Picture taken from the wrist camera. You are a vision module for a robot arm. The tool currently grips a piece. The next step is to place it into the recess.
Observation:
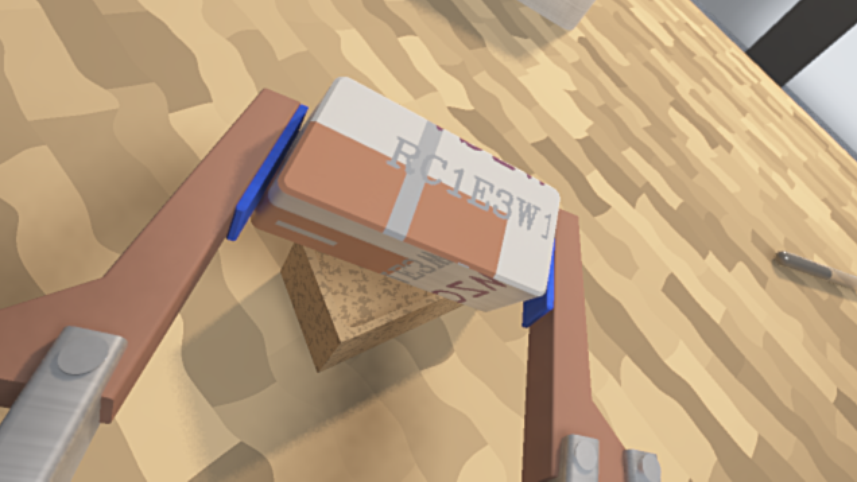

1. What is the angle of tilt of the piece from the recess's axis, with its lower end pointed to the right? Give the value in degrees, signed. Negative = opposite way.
-11

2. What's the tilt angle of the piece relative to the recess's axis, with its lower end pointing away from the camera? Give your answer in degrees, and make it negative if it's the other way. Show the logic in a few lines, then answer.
If it were straight, the piece would be seen about 37° from end-on
It's seen about 28° from end-on
Its tail end leans 37 - 28 = 9° nearer to the camera, so its lower end points further from the camera
Final answer: 9

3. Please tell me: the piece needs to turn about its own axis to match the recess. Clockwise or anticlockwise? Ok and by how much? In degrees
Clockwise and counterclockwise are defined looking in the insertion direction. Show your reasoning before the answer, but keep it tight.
Across its lower end, its midline runs from (281, 169) to (498, 262)
Matched to the recess, that would run from (270, 258) to (493, 194)
So it's rolled about 39° clockwise
Final answer: 39 degrees anticlockwise

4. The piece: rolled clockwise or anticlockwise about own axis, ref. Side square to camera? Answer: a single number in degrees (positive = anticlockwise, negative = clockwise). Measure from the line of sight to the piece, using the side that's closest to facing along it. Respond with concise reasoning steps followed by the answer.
Across its lower end, its midline runs from (281, 169) to (498, 262)
Square to the camera, that would run from (333, 123) to (468, 317)
So it's rolled about 34° anticlockwise
Final answer: 34

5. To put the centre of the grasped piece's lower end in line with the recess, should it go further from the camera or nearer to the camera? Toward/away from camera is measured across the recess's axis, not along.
Further

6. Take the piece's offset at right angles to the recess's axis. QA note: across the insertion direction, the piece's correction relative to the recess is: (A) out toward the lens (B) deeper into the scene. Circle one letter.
B

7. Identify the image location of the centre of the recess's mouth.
(420, 251)

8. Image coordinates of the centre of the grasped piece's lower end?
(401, 220)

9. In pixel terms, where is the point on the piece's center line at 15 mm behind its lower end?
(429, 201)

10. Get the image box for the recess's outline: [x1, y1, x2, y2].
[308, 195, 510, 331]

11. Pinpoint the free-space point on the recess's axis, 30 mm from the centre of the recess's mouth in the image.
(458, 203)

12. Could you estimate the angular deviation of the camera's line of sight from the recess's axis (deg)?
35

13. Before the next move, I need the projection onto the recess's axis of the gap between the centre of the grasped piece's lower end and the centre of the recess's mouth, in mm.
40.6

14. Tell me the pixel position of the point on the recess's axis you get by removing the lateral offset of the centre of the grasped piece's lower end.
(474, 183)

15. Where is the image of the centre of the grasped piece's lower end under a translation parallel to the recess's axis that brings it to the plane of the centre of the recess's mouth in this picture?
(351, 293)

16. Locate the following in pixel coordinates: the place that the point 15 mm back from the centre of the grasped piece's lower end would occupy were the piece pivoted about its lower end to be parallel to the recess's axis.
(425, 186)

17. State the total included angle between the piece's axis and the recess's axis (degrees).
15
